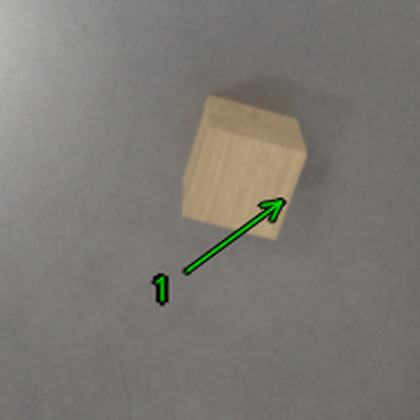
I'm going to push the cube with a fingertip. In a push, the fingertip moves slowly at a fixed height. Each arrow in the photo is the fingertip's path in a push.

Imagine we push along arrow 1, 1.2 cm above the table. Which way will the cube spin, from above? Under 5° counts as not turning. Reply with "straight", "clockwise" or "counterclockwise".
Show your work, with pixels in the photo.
The push goes from [186, 271] to [281, 202].
In the photo, it goes mostly right.
The center of mass is at [241, 165]. Projected to the push's height, it's at [240, 160].
The push's line passes below the center of mass.
Pushing right, below the center of mass, turns it counterclockwise.
Answer: counterclockwise
